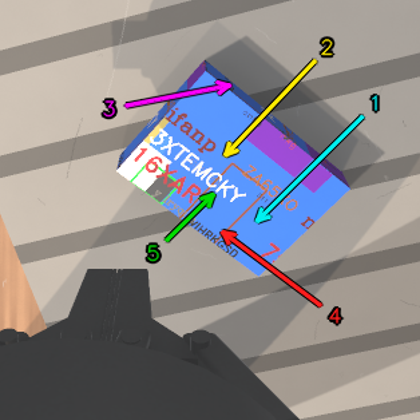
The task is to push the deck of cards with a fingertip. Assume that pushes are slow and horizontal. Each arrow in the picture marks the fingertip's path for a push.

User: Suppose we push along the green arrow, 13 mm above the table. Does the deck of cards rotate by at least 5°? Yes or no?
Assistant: No
